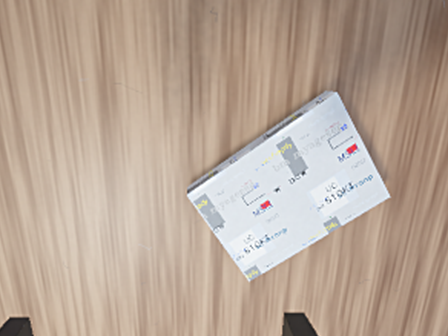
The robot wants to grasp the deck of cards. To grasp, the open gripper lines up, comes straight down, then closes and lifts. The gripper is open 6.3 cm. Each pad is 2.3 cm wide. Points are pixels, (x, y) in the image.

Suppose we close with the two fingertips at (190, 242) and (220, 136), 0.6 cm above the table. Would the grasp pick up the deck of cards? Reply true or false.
false
